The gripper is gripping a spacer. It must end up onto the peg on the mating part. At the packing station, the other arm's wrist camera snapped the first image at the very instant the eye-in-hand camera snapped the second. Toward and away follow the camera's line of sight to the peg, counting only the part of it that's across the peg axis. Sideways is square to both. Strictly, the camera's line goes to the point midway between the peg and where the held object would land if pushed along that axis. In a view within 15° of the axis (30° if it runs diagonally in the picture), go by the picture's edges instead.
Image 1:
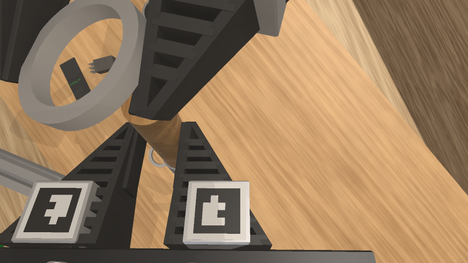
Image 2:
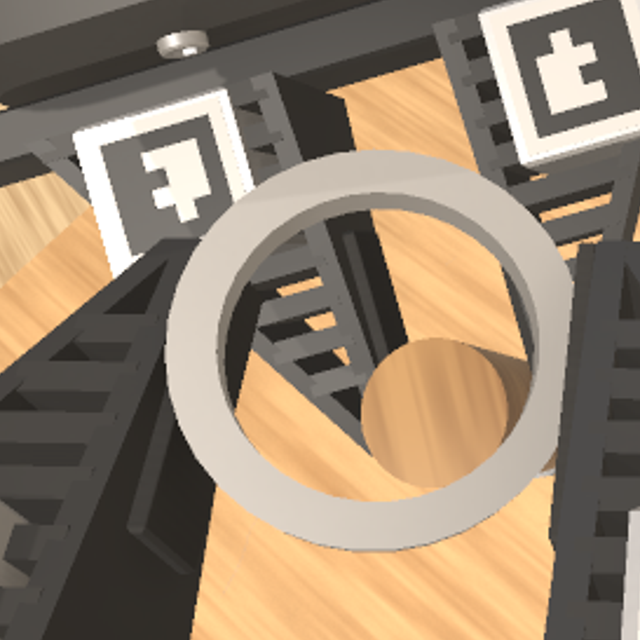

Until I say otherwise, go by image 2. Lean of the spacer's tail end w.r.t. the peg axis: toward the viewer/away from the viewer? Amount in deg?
Toward, 16 degrees
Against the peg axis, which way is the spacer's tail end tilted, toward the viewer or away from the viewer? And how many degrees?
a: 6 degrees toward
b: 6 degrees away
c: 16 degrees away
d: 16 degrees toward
d
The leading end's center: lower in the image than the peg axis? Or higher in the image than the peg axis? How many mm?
Higher, 5 mm
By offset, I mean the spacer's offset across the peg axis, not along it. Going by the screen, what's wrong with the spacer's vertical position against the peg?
It's high
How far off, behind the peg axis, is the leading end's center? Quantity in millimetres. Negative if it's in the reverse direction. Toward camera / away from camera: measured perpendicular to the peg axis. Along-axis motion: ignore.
-2
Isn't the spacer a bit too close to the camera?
Yes
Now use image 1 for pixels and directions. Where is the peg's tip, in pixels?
(145, 102)
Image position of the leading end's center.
(91, 64)
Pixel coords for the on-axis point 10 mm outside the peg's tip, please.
(133, 84)
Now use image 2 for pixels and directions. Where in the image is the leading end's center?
(383, 353)
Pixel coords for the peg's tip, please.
(433, 412)
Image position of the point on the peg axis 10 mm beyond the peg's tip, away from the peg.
(403, 410)
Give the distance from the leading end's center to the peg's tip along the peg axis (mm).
24 mm
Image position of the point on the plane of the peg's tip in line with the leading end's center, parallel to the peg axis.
(460, 369)
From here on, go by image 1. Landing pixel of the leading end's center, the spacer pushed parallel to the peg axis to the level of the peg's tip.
(132, 113)
